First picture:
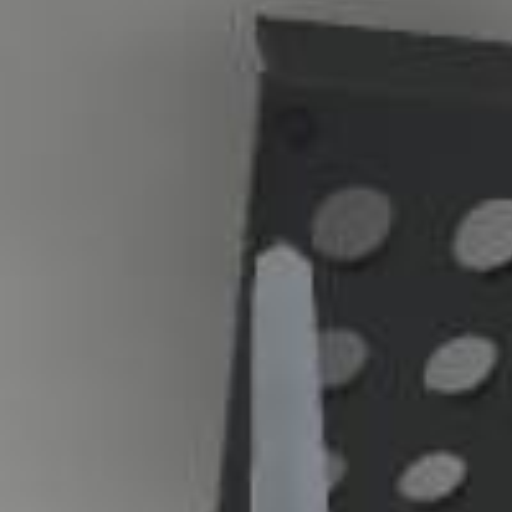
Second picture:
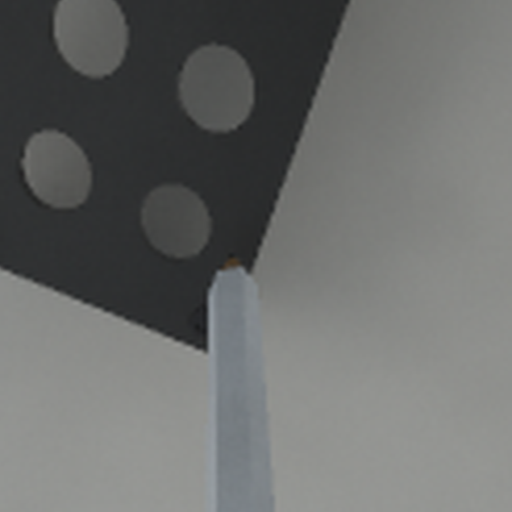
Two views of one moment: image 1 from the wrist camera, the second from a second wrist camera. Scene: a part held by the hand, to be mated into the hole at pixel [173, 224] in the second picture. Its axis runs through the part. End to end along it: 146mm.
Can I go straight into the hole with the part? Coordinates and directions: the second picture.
No. Swing the part's rear end 6 degrees left and 7 degrees up in the image, pivoting on its leading end. Shift the part 1.12 cm left and 0.48 cm up in the image. Then guide it straight in.
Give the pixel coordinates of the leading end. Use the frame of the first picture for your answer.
[280, 233]
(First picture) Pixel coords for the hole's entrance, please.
[354, 231]
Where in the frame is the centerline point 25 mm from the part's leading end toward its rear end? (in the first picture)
[282, 301]
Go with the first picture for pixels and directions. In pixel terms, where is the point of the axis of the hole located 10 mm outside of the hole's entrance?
[366, 262]
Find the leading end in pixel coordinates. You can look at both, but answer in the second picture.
[232, 257]
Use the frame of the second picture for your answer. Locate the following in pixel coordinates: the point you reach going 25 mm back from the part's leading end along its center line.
[234, 312]
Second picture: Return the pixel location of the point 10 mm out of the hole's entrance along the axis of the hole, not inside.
[166, 236]
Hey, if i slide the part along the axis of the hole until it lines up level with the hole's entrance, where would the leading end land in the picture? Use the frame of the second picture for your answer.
[234, 252]
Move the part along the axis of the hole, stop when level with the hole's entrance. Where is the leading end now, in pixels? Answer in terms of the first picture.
[277, 223]
